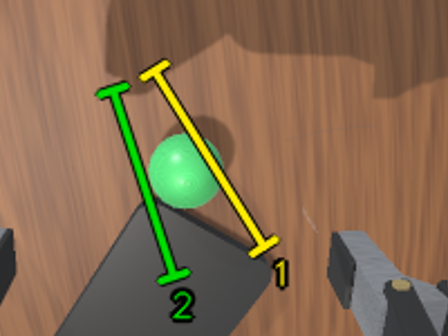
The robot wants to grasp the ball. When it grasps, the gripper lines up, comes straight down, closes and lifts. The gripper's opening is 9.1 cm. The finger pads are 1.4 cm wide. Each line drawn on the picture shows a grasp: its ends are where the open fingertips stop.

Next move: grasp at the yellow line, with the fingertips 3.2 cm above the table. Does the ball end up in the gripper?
No
